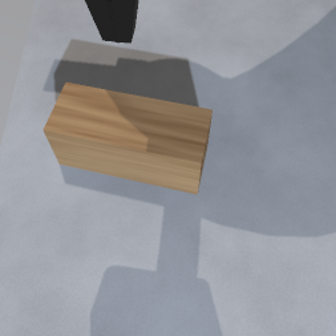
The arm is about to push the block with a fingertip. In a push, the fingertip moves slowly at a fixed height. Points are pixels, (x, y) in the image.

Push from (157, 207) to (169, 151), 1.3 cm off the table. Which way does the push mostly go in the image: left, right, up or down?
up

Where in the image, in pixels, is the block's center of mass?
(131, 138)

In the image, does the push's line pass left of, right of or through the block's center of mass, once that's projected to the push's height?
Right of it

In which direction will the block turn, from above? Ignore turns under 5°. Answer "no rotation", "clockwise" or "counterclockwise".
counterclockwise
